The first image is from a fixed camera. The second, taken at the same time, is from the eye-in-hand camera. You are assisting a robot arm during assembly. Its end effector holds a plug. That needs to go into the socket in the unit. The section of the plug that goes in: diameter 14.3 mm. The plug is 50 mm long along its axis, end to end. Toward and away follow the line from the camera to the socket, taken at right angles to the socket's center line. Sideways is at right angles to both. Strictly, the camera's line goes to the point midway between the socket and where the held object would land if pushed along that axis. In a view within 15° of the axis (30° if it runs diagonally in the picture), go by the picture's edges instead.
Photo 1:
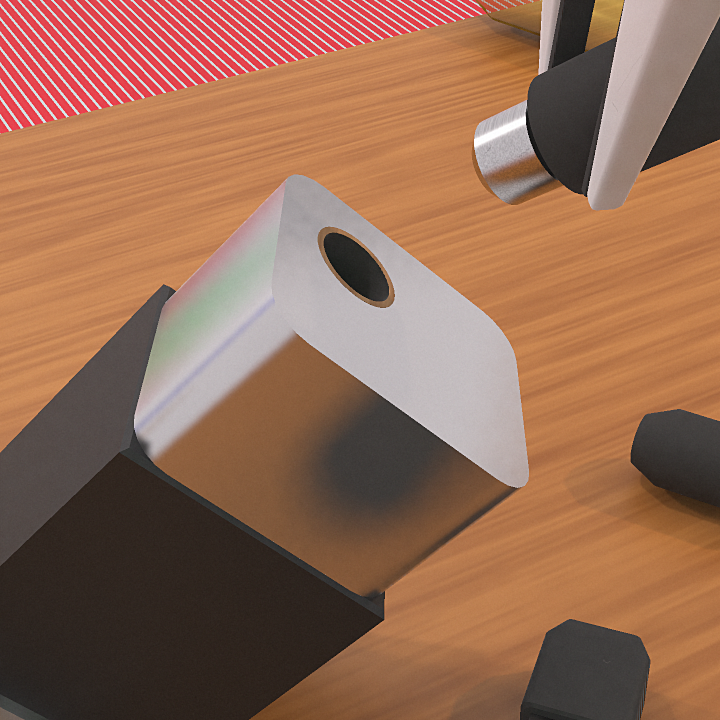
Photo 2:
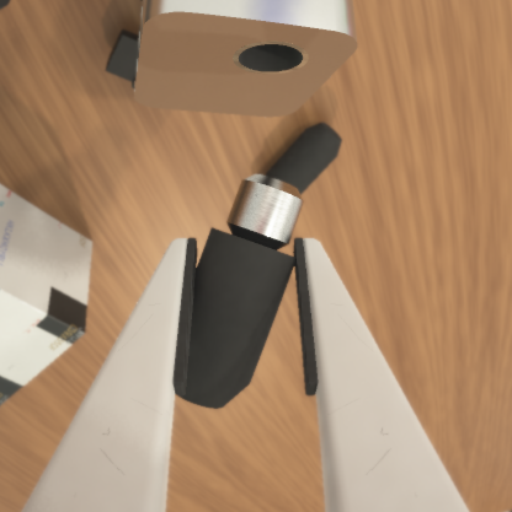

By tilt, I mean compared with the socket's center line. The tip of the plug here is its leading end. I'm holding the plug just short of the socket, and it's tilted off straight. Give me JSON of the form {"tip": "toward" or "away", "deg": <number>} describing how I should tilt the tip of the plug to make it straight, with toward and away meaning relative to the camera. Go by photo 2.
{"tip": "away", "deg": 4}
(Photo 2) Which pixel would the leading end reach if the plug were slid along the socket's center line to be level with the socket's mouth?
x=273, y=66
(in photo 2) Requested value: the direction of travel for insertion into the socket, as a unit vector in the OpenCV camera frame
[0.00, -0.96, 0.27]
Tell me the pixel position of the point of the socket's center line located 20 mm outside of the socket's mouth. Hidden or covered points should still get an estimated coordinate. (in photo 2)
x=272, y=143
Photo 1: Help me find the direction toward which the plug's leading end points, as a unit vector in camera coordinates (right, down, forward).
[-0.74, 0.27, 0.61]
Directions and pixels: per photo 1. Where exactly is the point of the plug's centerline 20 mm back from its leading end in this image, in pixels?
x=598, y=119
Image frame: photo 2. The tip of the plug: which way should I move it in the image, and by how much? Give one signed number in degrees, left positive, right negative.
20°
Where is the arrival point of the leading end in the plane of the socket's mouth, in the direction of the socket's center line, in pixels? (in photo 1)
x=374, y=274
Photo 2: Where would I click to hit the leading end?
x=276, y=182
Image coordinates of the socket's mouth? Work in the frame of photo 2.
x=270, y=58
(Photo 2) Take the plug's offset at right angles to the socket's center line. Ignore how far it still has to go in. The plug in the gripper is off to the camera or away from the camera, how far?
Away from the camera, 4 mm.
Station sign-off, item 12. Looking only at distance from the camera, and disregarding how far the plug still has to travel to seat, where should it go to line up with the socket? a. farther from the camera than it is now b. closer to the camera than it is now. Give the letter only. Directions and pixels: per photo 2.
b
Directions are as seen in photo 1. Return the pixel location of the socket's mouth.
x=356, y=266
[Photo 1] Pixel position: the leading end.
x=490, y=167
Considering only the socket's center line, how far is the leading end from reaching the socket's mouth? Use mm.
28 mm
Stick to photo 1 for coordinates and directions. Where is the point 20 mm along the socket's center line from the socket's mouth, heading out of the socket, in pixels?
x=439, y=189
